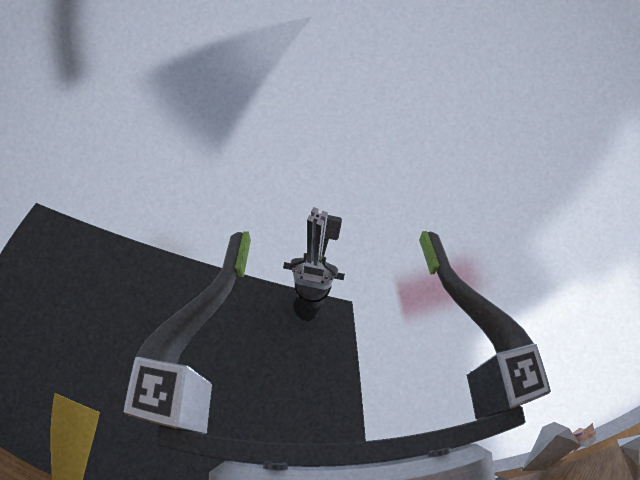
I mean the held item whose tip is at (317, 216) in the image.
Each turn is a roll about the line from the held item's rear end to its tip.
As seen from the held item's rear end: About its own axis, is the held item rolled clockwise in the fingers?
No
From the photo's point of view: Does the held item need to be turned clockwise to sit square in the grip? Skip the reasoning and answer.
No
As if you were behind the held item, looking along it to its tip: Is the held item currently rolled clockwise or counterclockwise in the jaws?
Counterclockwise
